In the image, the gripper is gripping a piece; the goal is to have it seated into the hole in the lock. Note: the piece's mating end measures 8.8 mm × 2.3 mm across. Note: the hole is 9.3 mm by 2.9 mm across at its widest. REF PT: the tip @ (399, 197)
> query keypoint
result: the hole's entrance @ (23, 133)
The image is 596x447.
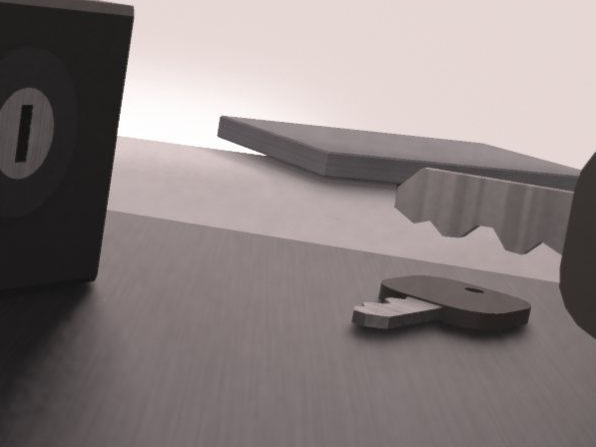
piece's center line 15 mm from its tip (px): (508, 216)
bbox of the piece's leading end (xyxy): [394, 187, 404, 207]
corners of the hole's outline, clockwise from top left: (21, 104), (33, 104), (25, 162), (14, 162)
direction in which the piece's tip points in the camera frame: [-0.83, -0.21, 0.53]
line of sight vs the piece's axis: 69°
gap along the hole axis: 66 mm
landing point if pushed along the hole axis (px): (26, 111)
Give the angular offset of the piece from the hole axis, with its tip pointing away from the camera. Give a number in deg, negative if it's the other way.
-2
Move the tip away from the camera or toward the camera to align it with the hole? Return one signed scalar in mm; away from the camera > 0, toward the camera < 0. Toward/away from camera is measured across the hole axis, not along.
+1
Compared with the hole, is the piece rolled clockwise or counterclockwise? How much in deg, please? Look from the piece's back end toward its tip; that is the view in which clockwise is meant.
clockwise, 1°
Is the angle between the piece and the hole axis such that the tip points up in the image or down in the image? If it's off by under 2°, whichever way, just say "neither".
down
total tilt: 3°
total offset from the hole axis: 4 mm
